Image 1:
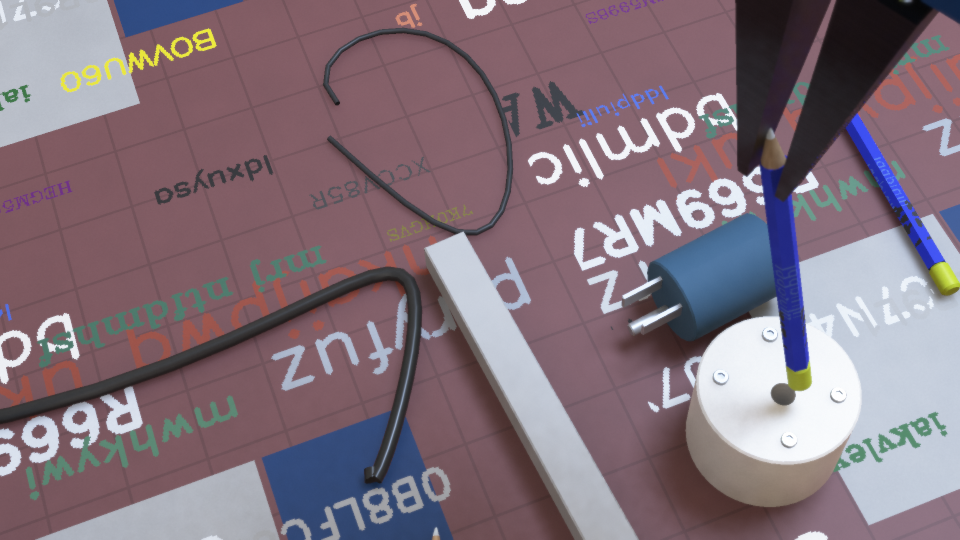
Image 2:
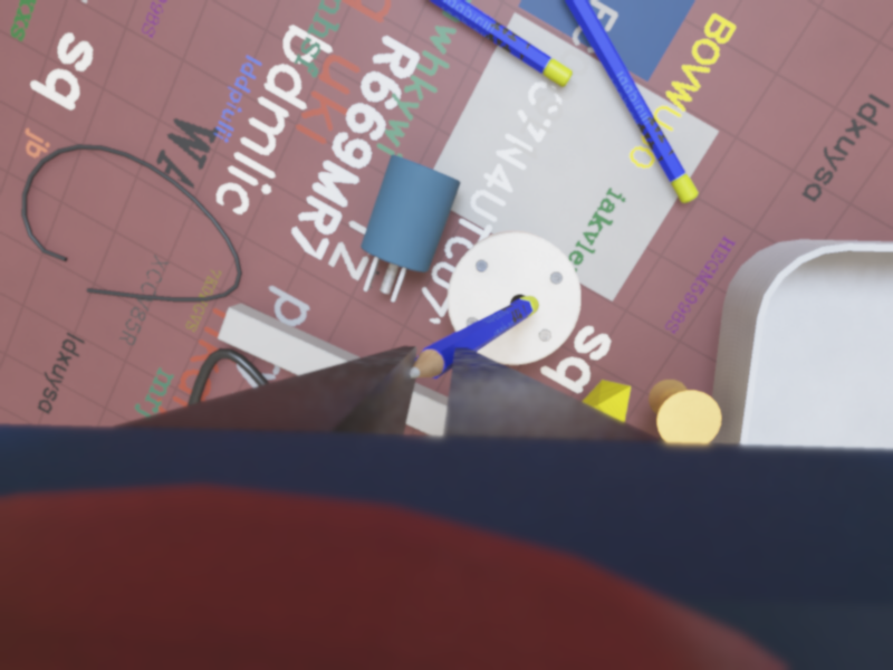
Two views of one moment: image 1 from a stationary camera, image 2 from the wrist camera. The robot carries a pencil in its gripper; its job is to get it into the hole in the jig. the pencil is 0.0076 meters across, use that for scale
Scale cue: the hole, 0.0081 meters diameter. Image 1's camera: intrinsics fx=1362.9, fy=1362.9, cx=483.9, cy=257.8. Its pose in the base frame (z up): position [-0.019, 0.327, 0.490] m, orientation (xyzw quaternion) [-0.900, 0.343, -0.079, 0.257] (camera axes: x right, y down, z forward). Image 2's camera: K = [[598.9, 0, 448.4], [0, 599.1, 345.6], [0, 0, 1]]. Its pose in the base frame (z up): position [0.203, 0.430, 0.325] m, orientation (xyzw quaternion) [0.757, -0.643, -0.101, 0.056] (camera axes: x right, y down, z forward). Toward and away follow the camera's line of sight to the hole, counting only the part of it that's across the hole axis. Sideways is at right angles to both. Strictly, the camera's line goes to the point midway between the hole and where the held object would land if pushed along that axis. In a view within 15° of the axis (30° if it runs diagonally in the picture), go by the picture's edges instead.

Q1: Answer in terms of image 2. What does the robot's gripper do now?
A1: Tilt the pencil's tail end 16° right, pivoting on its leading end. Shift the pencil 4 mm left and 1 mm down in the image. Then guide it straight in.
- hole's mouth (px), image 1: [783, 394]
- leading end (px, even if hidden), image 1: [800, 383]
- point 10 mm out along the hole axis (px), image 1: [788, 380]
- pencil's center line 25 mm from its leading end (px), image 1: [794, 335]
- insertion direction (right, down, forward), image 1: [0.03, 0.52, 0.86]
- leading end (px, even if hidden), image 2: [530, 304]
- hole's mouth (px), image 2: [519, 303]
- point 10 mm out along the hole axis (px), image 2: [520, 307]
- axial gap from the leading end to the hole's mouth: 11 mm
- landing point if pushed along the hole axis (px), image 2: [528, 300]
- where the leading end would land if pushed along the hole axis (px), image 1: [794, 397]
